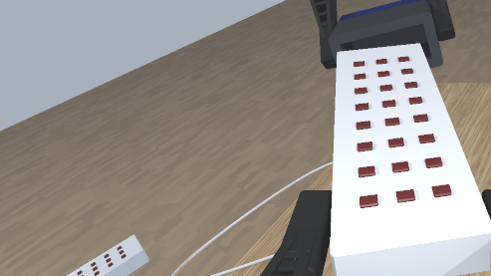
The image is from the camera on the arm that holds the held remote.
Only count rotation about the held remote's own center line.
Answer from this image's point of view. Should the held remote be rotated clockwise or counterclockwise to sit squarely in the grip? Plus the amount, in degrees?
Clockwise, 3°
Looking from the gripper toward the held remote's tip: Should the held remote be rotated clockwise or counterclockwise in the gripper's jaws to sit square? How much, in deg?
Clockwise, 3°
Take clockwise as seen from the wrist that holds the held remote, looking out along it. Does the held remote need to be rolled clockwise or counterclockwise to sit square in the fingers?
Clockwise
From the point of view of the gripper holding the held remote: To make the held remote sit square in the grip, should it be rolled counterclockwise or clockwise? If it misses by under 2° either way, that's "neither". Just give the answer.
Clockwise
